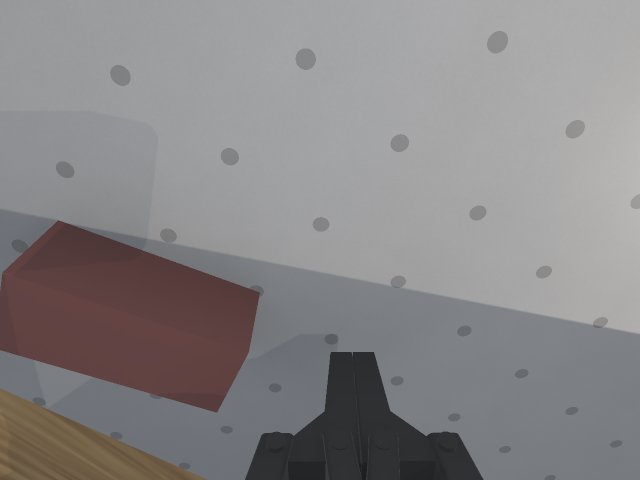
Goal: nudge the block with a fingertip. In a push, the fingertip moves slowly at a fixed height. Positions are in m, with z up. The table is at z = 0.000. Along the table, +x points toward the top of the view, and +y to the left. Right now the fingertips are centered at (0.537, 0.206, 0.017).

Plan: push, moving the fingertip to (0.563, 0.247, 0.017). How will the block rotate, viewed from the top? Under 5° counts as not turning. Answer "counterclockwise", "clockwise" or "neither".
counterclockwise
